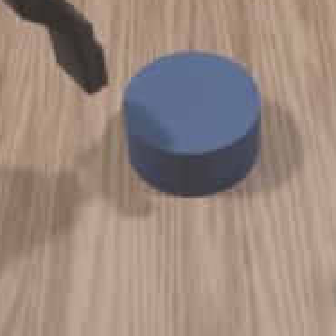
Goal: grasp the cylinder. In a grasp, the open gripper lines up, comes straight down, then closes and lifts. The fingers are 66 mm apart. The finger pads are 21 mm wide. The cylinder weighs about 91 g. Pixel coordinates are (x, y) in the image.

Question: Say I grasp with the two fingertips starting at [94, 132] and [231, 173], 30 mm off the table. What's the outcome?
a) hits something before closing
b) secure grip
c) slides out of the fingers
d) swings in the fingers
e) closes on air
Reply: c
